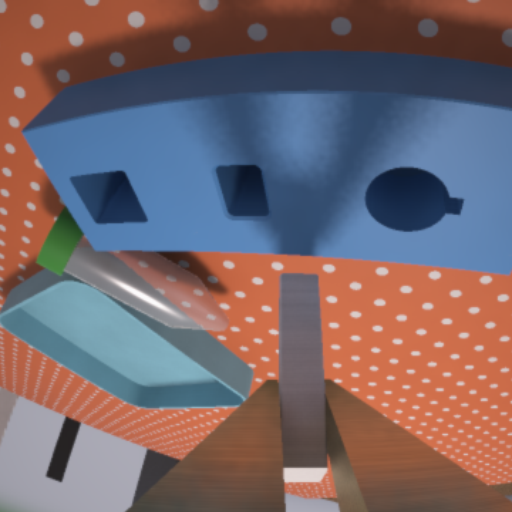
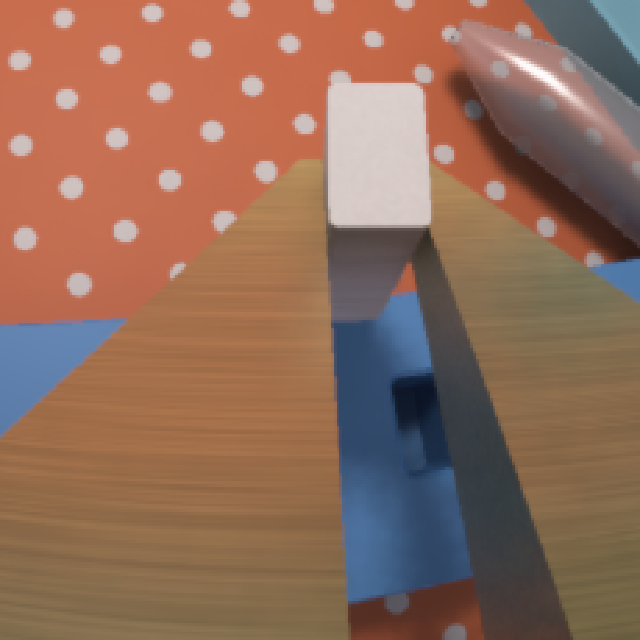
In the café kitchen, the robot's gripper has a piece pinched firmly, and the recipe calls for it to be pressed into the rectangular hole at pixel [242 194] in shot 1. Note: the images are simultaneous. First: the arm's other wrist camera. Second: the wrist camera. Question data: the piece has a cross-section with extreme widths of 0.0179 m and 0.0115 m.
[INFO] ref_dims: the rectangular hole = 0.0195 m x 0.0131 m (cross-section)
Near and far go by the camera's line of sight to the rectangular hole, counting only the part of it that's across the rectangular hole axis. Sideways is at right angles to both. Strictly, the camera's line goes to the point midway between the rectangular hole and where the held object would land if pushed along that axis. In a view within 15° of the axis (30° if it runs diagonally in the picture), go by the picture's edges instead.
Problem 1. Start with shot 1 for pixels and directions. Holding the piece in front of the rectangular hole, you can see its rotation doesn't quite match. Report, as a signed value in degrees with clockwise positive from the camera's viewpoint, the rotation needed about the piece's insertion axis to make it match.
-8 degrees

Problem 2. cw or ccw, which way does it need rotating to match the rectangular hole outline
ccw

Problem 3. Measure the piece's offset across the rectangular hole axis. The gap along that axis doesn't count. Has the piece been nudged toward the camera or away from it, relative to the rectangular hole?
Away from it

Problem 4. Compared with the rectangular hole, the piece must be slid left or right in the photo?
Left

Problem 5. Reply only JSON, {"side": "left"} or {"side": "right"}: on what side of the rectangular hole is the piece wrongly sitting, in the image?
{"side": "right"}

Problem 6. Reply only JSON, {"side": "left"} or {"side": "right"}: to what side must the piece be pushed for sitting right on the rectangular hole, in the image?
{"side": "left"}

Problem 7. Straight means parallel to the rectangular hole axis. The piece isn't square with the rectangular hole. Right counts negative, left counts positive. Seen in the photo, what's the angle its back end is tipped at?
-10°

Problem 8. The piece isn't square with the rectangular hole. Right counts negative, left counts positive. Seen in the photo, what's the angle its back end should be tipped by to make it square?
10°

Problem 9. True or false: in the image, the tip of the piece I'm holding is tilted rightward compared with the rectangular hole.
False

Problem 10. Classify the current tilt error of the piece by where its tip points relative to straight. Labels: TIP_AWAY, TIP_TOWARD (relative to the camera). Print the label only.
TIP_AWAY

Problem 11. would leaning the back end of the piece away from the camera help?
yes

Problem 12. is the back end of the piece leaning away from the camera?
no
